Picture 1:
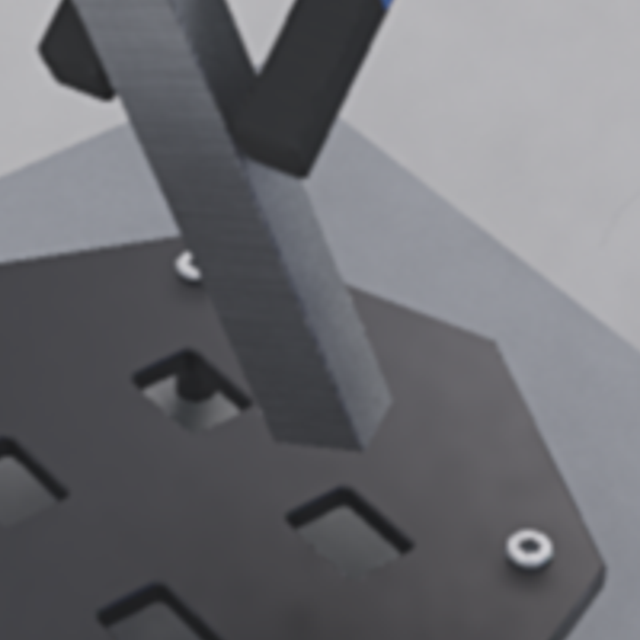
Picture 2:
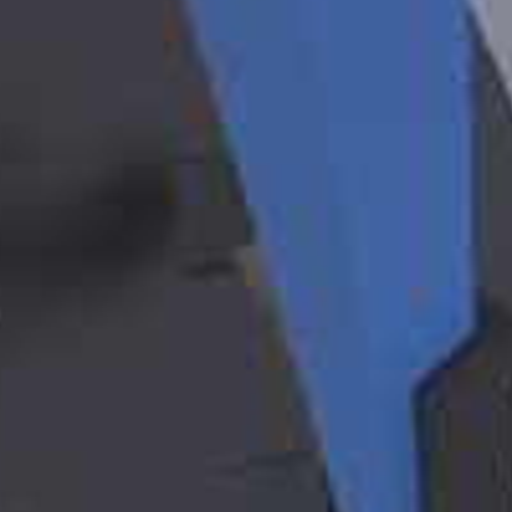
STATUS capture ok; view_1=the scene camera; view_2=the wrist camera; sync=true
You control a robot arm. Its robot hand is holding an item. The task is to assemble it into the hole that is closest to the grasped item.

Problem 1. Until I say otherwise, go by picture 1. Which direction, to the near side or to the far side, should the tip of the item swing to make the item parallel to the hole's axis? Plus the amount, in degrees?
near side, 3°
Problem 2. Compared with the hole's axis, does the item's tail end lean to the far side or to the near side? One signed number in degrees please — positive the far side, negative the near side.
-3
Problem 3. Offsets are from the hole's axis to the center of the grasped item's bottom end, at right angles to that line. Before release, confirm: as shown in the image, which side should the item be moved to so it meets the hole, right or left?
Right
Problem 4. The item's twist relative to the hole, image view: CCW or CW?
CCW
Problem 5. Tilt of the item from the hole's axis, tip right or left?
right
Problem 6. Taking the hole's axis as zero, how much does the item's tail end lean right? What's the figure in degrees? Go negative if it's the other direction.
-20
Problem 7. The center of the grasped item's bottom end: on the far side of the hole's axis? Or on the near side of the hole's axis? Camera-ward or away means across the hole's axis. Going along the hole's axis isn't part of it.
far side
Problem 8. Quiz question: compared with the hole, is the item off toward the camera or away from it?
Away from it
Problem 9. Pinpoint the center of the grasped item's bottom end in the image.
(332, 420)
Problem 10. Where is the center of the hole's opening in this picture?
(349, 531)
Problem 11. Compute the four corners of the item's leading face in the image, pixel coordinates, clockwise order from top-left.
(302, 388), (393, 397), (363, 452), (272, 442)
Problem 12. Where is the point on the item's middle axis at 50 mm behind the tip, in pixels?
(158, 17)
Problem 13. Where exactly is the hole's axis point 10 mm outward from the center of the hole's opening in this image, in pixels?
(354, 456)
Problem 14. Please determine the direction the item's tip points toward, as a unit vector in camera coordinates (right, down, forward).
[0.34, 0.65, 0.68]
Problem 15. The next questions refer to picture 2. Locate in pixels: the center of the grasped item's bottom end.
(316, 256)
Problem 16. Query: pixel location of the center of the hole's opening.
(247, 209)
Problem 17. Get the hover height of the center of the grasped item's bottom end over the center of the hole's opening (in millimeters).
13.8 mm
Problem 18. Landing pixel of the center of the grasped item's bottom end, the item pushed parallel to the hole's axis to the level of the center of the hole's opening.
(224, 231)
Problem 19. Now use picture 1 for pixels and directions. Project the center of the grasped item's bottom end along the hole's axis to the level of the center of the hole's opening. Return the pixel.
(326, 524)
